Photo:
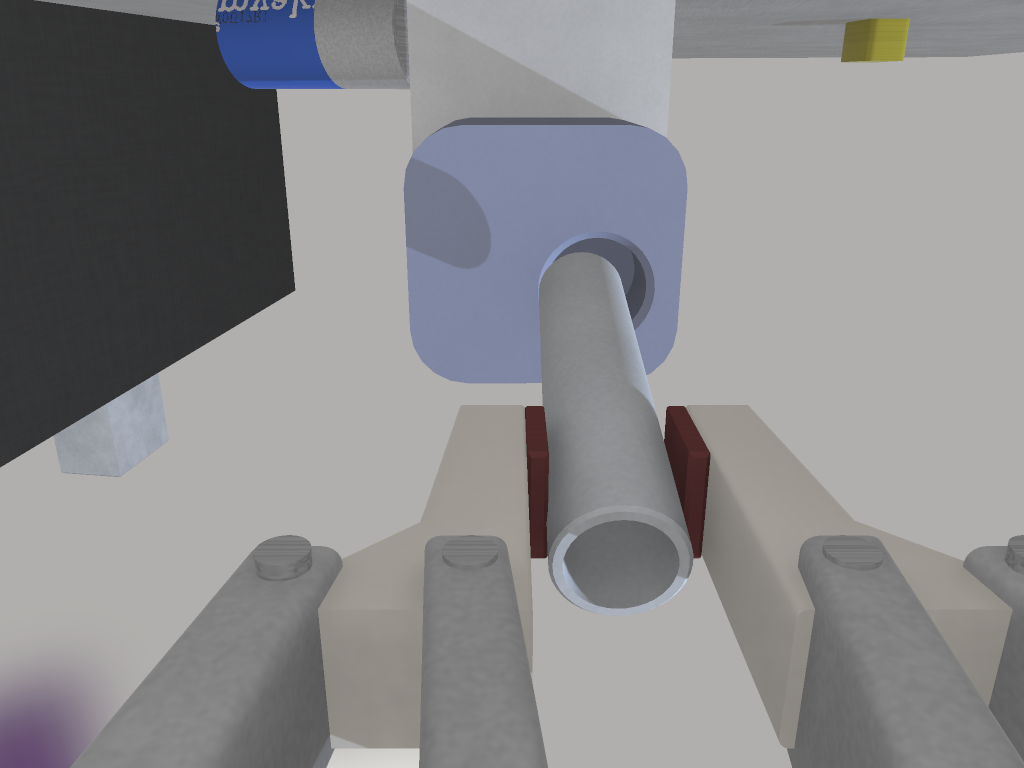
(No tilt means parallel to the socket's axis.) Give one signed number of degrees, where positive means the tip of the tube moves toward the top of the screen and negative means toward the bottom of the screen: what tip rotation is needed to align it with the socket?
-9.2

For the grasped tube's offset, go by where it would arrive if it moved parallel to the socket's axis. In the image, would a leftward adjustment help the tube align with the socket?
No

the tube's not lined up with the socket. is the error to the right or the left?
to the left

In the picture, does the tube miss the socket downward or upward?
It misses upward in the picture.
